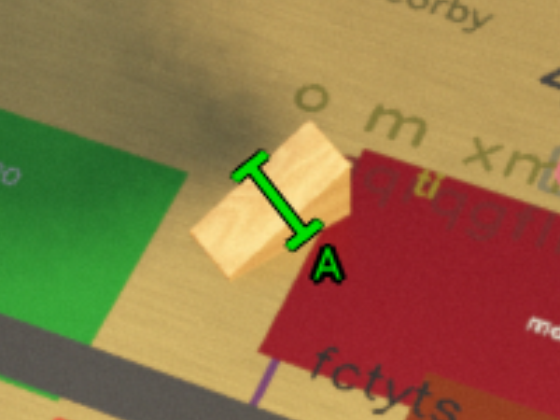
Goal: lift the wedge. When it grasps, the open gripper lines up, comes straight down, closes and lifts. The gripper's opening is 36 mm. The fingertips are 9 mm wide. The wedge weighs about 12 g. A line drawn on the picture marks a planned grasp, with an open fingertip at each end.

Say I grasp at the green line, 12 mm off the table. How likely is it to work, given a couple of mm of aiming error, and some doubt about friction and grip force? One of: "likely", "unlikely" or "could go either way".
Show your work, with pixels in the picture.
Open fingertips: (250, 166) and (304, 234)
Way in: clear.
The fingers overlap it by 8 mm from their tips.
Width at the pads: 24 mm
Once gripped, the pads press on it head-on.
Weight: about 12 g
Center of mass: (286, 199), 4 mm horizontally from the middle of where it's gripped
The pads can hold that.
Answer: likely
